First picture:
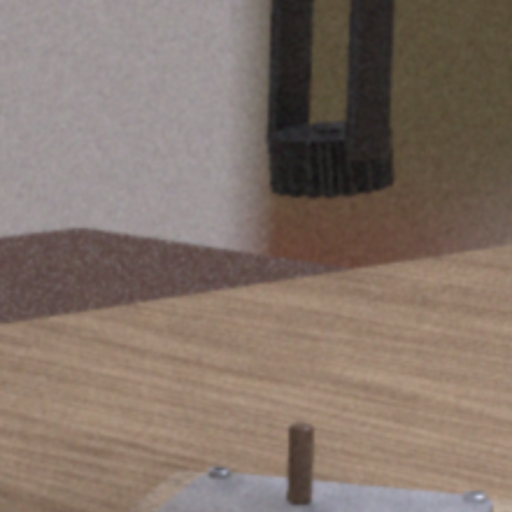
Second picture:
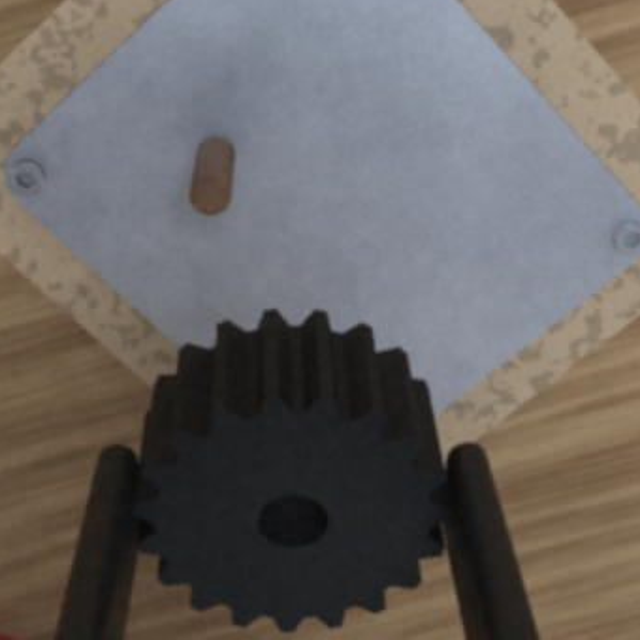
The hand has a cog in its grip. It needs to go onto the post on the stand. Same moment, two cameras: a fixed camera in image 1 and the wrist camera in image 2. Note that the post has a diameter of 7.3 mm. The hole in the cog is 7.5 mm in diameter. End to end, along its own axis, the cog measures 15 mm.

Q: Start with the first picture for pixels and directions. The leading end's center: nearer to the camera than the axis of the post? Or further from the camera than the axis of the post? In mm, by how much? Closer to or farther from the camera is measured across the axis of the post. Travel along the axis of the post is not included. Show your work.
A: The first picture: leading end at [332, 186], post at [301, 425]
The second picture: leading end at [289, 427], post at [210, 197]
Let g be the gap along the axis, d the offset away from the first picture's camera, and s the offset to the right in the first picture
s ≈ 6.2 mm
In the first picture it looks 65.3 mm out along the axis: 0.98 g + 0.22 d = 65.3
In the second picture it looks 13.0 mm across the axis (right is positive): -0.9 d + 0.43 s = 13.0
Solving: g = 69.2 mm, d = -11.5 mm
So: nearer, 11.5 mm
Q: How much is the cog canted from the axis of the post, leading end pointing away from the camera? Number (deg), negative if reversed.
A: +5
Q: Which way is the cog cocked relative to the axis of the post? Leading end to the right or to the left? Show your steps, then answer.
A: Leading end at [332, 186]
10 mm back along its center line: [330, 150]
If it were straight, that would be at [333, 149]
The difference has a component of 3.6 px to the left
At about 3.67 px/mm, that's 3.6 / 3.67 = 1.0 mm
Its back end leans asin(1.0 / 10) = 6° that way, so its leading end points to the right
So: right
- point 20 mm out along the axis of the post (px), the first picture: [304, 355]
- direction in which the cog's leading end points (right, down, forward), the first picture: [0.07, 0.98, 0.20]
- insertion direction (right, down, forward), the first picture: [-0.03, 0.99, 0.12]
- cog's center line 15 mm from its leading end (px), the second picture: [293, 520]
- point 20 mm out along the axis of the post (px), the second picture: [203, 244]
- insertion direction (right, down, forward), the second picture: [0.00, -0.37, 0.93]
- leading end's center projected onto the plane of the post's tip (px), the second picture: [285, 203]
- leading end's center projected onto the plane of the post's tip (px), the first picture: [323, 435]
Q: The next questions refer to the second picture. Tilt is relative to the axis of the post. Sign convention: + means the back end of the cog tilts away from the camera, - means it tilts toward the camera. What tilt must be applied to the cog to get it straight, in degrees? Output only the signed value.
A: -7
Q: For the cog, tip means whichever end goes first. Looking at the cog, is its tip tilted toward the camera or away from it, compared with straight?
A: toward
